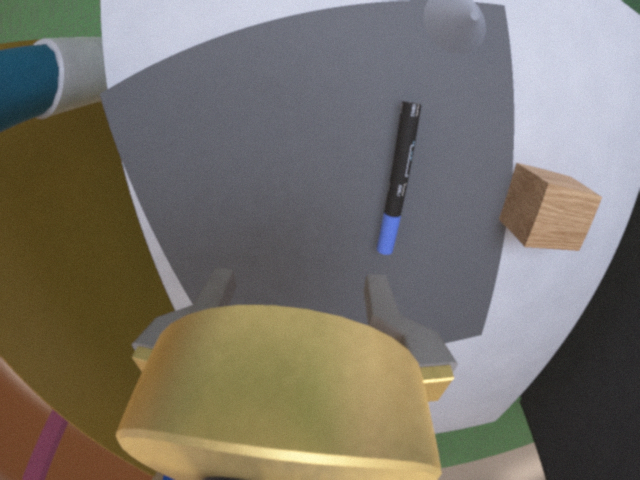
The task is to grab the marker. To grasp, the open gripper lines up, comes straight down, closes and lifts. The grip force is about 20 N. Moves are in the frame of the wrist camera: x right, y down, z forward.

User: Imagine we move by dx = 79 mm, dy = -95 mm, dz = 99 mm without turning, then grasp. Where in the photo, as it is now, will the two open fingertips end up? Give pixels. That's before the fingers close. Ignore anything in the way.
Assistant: (368, 146) and (435, 152)

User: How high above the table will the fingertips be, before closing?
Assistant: 6 mm

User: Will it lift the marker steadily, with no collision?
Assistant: Yes

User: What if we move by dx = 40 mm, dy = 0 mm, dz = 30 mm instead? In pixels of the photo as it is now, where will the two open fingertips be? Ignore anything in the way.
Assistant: (321, 272) and (424, 274)

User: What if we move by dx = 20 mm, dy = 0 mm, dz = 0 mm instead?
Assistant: (278, 280) and (408, 283)

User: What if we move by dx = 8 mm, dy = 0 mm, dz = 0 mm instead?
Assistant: (252, 279) and (382, 284)

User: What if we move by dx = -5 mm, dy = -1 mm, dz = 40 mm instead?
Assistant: (245, 268) and (344, 272)
